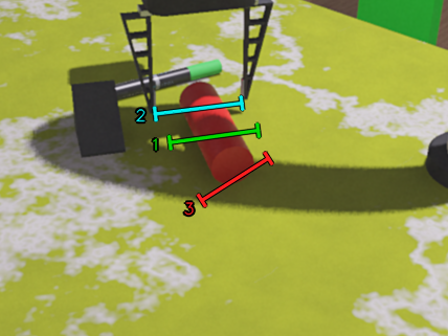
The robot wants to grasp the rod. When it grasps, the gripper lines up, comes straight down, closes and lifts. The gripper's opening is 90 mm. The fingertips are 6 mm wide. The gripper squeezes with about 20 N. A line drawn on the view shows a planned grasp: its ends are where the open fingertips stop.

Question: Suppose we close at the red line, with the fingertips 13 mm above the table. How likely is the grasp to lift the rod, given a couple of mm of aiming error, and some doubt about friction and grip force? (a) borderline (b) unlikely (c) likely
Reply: b
